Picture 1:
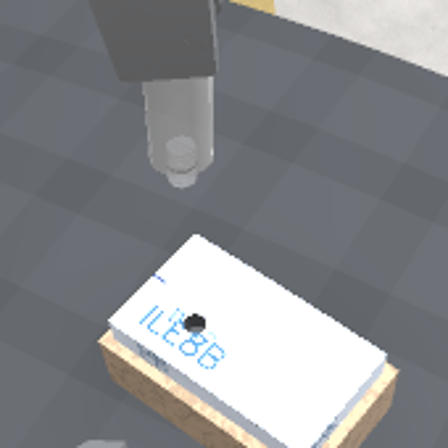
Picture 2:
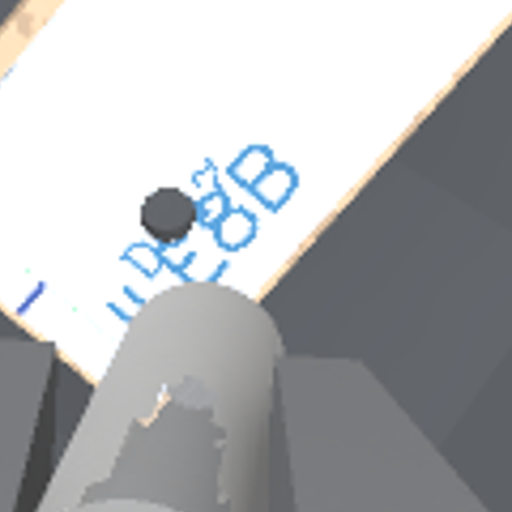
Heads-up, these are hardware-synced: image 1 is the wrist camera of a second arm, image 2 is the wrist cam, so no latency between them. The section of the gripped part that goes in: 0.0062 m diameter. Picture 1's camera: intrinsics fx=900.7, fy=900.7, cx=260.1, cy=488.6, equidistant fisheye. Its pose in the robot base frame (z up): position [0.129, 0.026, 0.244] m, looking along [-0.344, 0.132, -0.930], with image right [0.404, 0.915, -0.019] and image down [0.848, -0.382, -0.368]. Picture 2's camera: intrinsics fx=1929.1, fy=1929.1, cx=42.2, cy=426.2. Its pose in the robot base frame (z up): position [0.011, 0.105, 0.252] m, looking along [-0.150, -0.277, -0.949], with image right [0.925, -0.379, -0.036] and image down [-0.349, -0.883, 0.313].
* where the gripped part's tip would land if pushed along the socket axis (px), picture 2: [182, 195]
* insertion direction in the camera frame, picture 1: [0.02, 0.37, 0.93]
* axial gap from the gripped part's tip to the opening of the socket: 62 mm
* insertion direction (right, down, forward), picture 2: [0.04, -0.31, 0.95]
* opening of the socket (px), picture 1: [195, 323]
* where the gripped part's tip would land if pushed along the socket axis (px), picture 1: [203, 328]
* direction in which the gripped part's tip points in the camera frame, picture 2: [0.15, -0.26, 0.95]
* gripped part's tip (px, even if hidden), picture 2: [206, 343]
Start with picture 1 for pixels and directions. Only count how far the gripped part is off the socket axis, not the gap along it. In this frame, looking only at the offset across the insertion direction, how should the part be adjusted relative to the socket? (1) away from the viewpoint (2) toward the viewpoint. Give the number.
1
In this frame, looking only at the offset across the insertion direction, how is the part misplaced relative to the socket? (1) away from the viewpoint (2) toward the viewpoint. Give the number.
2
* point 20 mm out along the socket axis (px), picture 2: [172, 254]
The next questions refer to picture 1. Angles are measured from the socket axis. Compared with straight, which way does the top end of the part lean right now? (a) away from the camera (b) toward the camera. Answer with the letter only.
a
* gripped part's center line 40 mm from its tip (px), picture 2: [165, 482]
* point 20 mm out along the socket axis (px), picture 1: [188, 282]
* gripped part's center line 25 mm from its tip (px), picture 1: [177, 87]
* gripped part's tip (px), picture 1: [182, 178]
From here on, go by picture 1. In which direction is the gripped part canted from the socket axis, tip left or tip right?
left
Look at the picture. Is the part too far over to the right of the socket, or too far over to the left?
right
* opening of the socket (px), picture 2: [168, 214]
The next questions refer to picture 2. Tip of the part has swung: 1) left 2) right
2
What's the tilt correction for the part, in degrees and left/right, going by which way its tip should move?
6° left
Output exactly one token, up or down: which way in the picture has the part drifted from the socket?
up
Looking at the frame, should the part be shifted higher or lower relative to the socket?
Lower
